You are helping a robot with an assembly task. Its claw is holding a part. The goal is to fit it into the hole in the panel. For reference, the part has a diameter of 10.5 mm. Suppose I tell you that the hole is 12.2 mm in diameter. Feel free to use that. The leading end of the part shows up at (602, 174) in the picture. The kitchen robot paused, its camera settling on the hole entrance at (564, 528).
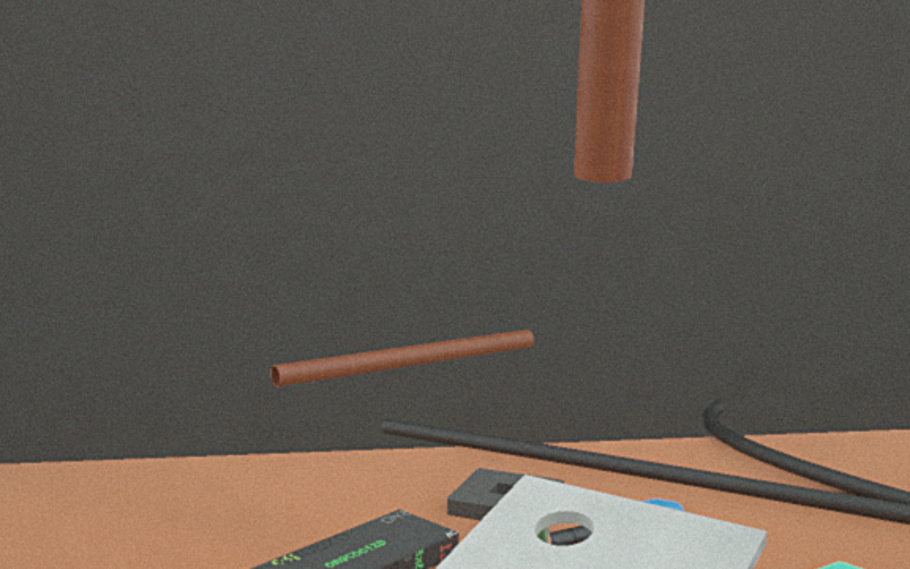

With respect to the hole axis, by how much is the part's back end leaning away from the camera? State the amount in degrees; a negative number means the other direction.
-1
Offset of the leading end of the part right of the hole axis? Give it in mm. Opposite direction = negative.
11.0
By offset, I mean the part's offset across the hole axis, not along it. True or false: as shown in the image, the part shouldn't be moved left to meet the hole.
False
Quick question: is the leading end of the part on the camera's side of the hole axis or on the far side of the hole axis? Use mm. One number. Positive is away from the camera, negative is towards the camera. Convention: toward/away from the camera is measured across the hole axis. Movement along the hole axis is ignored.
14.4
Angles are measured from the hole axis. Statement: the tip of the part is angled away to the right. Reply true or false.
false
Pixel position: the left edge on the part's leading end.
(574, 173)
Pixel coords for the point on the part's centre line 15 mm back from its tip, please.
(607, 89)
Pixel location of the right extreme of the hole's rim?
(594, 527)
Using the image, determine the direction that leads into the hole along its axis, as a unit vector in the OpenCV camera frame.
[0.11, 0.88, 0.46]
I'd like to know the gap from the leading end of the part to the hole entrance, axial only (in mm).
68.3
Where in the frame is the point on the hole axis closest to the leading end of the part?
(541, 201)
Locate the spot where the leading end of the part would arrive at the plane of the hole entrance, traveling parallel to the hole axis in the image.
(614, 486)
